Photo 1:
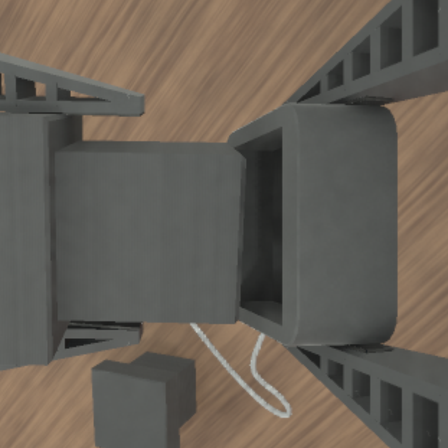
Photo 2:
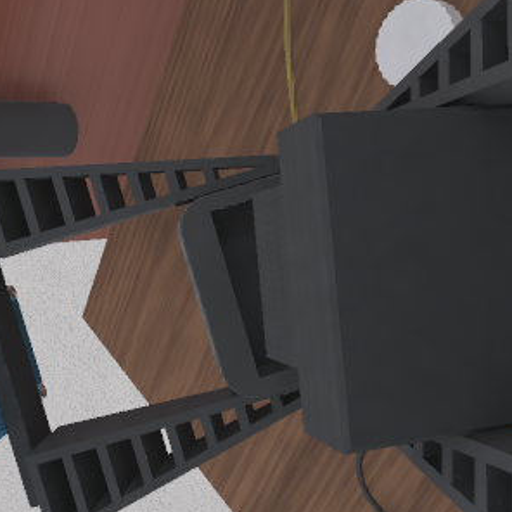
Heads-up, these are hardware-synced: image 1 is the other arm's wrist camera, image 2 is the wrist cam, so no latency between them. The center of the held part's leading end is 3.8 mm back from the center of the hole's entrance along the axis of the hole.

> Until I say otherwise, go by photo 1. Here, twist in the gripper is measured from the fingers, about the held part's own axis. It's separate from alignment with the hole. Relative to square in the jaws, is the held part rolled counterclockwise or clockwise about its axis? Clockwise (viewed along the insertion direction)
Counterclockwise
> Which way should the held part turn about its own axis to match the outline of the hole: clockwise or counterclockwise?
Counterclockwise
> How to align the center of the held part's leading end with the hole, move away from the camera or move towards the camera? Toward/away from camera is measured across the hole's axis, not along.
Towards
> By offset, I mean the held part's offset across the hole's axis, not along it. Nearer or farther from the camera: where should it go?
nearer
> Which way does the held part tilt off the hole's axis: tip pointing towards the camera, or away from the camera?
Towards
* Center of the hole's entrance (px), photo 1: x=252, y=226
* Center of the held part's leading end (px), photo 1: x=234, y=224
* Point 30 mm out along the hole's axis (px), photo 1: x=138, y=226
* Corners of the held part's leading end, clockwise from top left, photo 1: x=230, y=147, x=246, y=159, x=239, y=318, x=225, y=274
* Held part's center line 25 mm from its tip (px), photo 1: x=141, y=223
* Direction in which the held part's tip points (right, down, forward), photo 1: [1.00, 0.02, -0.03]
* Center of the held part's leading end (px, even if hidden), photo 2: x=333, y=268
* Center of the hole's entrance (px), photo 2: x=317, y=270
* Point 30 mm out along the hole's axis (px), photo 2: x=347, y=274
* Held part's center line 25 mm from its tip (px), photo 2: x=378, y=268
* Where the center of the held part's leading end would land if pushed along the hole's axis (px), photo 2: x=329, y=267
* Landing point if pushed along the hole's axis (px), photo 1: x=248, y=224
